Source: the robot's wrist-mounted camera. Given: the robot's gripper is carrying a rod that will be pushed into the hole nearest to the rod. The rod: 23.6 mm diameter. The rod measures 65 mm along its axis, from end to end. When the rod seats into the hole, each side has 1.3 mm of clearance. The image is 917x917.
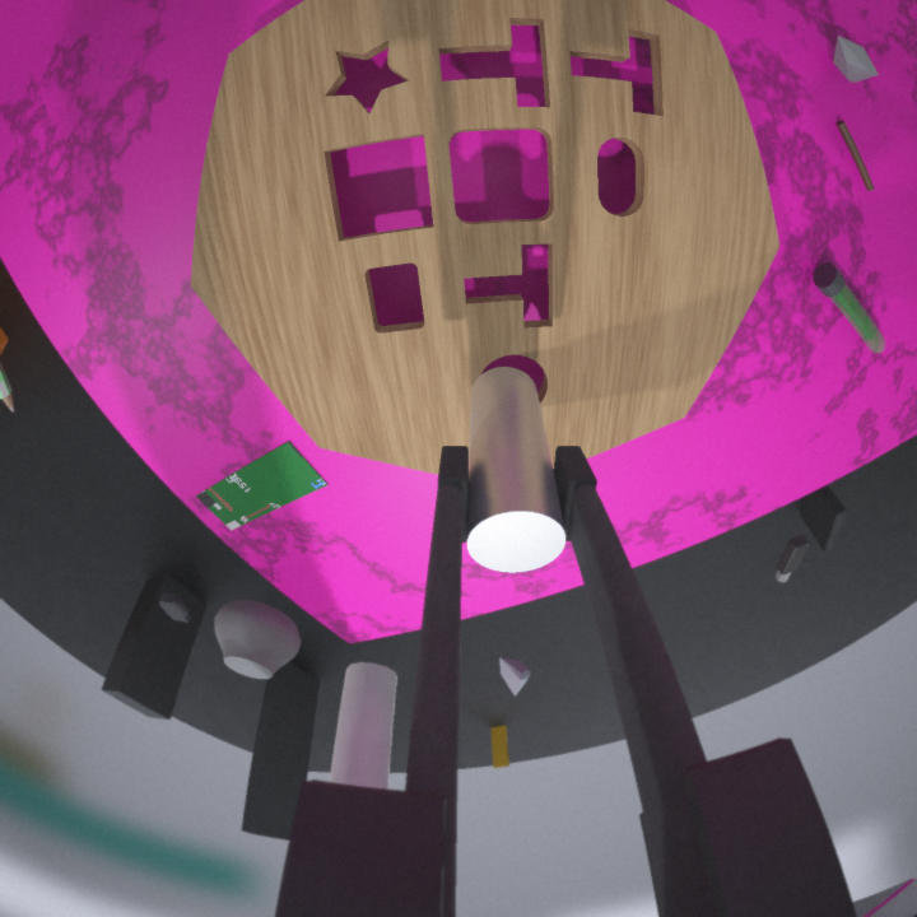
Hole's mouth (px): (512, 387)
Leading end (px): (503, 396)
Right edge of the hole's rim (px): (547, 379)
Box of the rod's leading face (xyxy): [470, 366, 536, 422]
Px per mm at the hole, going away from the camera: 2.4
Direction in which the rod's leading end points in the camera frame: [0.01, -0.66, 0.76]
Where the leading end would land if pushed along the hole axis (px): (501, 386)
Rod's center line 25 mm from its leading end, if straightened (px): (512, 436)
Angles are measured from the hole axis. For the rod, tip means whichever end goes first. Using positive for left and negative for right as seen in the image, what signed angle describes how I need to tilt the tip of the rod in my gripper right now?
3°
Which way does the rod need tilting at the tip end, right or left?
Left
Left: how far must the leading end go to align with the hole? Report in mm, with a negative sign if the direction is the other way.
-3.9
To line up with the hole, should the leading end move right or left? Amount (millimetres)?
3.9 mm right
